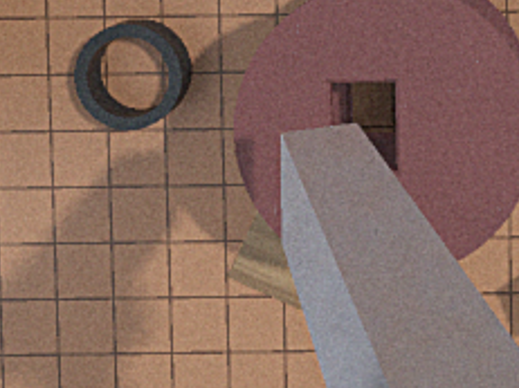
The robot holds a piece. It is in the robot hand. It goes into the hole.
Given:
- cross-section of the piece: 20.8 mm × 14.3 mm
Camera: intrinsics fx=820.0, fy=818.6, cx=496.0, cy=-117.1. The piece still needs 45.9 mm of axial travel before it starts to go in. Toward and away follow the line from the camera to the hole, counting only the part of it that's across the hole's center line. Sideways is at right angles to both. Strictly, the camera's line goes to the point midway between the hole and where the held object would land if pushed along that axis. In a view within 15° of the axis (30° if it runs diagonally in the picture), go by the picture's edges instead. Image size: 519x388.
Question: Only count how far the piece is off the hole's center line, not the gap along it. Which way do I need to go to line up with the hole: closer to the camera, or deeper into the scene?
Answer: Deeper into the scene.

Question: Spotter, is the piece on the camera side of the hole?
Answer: Yes

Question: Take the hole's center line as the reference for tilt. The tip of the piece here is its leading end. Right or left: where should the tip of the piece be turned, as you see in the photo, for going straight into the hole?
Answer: right

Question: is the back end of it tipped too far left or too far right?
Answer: right

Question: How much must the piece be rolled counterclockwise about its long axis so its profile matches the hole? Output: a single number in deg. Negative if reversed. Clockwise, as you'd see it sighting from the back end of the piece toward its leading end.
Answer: 1

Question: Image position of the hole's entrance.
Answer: x=363, y=128

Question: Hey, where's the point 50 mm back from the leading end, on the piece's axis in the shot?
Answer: x=387, y=322

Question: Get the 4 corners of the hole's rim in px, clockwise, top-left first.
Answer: x=329, y=84, x=394, y=82, x=396, y=173, x=331, y=174

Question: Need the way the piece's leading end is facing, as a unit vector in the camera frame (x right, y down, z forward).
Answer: [-0.38, -0.04, 0.92]

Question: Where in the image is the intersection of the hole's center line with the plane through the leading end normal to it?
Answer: x=323, y=210

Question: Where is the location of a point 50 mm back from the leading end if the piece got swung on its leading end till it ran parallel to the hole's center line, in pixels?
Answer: x=235, y=338
